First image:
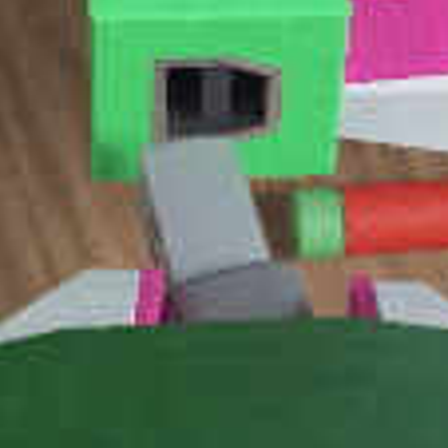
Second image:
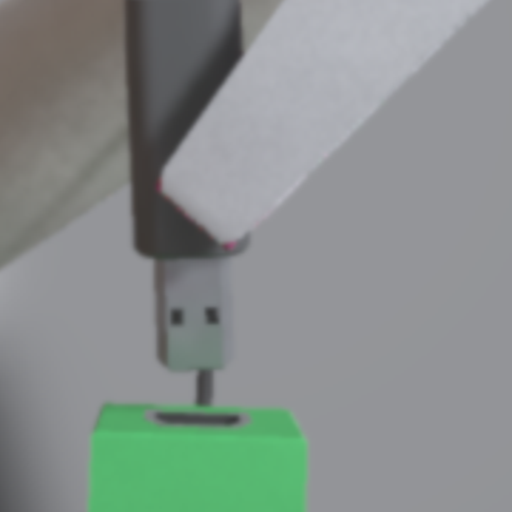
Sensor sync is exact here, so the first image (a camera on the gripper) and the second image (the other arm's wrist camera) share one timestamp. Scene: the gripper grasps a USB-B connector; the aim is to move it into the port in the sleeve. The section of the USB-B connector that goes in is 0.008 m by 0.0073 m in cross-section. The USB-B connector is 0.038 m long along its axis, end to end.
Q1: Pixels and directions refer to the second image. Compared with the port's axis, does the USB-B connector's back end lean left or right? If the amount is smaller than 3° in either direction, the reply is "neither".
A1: Left

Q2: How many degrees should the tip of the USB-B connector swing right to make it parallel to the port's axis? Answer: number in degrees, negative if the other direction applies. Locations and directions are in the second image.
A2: -3.9

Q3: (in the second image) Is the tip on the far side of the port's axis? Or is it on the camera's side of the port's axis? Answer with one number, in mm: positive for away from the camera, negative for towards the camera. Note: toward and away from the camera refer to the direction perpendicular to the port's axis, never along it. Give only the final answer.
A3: 2.8

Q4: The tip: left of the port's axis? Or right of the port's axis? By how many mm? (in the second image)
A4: 0.4 mm left

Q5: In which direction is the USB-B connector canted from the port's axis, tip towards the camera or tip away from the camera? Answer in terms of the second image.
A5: Away
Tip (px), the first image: (183, 165)
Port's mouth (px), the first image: (217, 101)
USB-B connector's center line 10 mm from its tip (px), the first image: (218, 283)
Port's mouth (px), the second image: (197, 419)
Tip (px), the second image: (195, 359)
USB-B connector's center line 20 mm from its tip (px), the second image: (188, 169)
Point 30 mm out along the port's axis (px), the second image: (207, 123)
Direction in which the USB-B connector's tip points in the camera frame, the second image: [0.04, 0.99, 0.13]
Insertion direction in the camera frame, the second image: [-0.03, 0.99, -0.10]
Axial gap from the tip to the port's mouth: 5.7 mm
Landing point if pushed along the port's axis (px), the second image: (194, 415)
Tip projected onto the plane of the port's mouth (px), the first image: (181, 105)

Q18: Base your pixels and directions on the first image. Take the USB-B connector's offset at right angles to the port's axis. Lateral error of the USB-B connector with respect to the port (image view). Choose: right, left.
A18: Left

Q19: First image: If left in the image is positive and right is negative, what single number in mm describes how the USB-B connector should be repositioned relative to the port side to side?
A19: -2.8 mm
